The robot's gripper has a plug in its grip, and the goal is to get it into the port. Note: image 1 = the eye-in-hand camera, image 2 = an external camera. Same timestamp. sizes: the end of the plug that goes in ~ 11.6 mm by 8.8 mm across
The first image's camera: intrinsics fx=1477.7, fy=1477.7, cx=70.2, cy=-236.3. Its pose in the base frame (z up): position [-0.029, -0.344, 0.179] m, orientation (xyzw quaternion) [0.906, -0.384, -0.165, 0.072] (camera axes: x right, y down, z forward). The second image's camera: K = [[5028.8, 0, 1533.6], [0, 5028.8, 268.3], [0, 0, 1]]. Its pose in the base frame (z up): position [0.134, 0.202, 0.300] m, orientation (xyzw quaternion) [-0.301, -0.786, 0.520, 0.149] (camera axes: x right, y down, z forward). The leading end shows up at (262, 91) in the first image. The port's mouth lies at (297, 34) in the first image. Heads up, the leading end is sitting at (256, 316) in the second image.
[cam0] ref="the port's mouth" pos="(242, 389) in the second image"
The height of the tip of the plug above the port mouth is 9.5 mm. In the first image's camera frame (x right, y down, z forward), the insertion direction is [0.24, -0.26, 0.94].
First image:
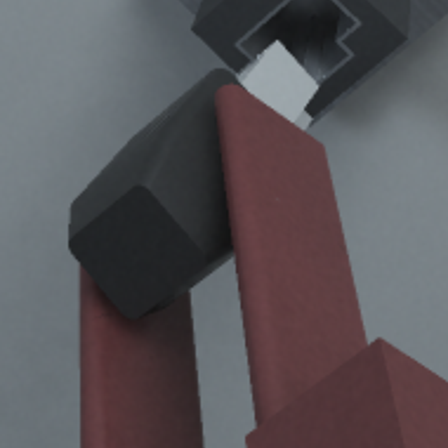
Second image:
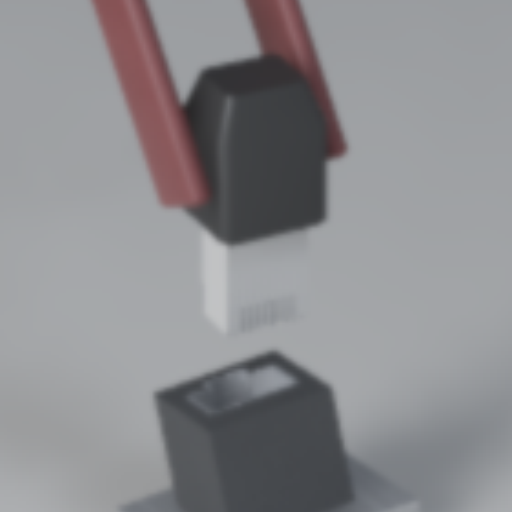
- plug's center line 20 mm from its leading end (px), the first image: (198, 173)
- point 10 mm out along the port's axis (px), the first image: (288, 73)
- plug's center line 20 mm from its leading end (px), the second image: (254, 182)
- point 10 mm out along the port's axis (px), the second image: (228, 321)
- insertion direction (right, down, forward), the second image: [0.08, 0.91, 0.42]
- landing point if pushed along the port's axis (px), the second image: (269, 380)
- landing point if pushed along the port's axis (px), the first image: (272, 53)
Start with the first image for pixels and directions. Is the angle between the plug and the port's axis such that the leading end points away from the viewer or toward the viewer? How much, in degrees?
0°
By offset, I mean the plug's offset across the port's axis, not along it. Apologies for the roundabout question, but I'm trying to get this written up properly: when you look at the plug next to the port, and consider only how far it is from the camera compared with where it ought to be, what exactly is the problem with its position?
It's too far from the camera
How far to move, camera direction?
3 mm toward the camera.
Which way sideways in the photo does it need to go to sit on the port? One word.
right
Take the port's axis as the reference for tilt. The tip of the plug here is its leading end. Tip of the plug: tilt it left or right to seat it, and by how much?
Left by 11°
